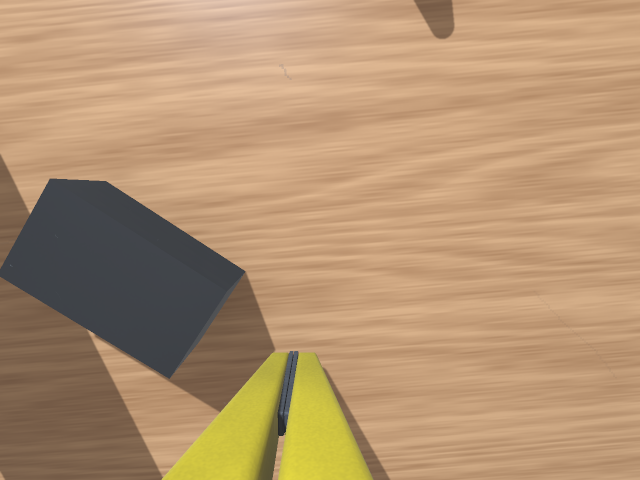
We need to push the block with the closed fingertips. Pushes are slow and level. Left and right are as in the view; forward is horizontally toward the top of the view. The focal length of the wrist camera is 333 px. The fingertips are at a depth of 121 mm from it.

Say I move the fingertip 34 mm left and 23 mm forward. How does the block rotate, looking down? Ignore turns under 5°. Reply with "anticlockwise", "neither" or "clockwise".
neither

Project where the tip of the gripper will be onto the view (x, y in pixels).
[197, 297]

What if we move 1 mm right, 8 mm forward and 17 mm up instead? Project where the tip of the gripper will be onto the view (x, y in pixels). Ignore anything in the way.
[291, 363]

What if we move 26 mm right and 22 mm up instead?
[375, 397]

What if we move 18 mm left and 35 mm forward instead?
[242, 266]

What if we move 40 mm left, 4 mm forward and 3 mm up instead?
[179, 354]
